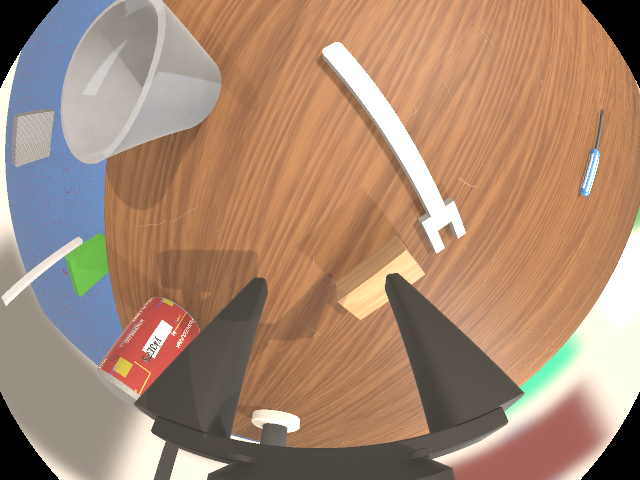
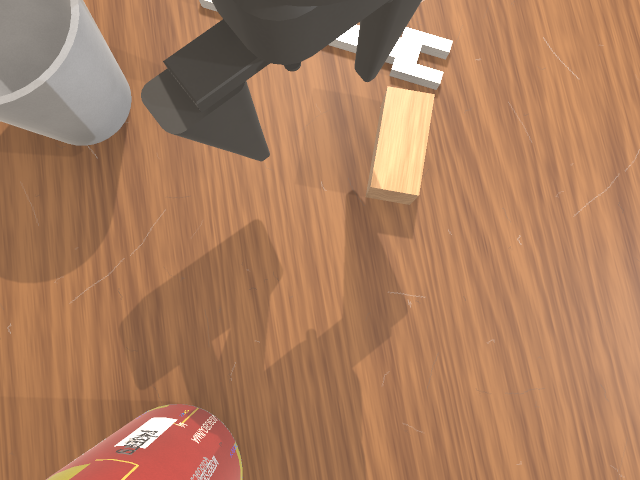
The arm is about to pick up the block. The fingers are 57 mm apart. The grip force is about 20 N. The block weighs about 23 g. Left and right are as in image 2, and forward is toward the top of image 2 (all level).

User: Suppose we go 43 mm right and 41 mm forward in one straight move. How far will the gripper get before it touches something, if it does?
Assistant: All the way
